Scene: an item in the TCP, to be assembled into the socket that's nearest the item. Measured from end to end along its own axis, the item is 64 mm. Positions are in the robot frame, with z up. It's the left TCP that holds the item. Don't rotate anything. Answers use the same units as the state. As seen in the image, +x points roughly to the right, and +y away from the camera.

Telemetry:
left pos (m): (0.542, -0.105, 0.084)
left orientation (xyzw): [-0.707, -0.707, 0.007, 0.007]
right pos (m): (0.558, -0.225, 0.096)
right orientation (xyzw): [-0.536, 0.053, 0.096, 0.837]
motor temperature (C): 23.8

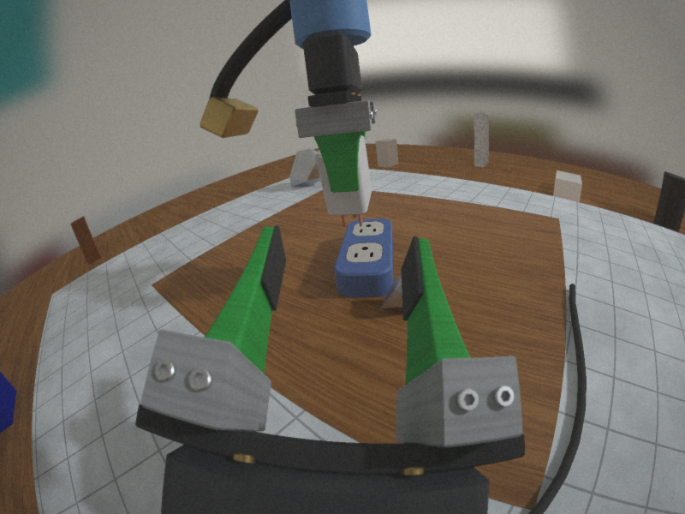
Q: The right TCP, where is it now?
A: (0.558, -0.225, 0.096)
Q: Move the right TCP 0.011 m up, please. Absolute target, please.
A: (0.558, -0.225, 0.107)
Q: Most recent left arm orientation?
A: [-0.707, -0.707, 0.007, 0.007]
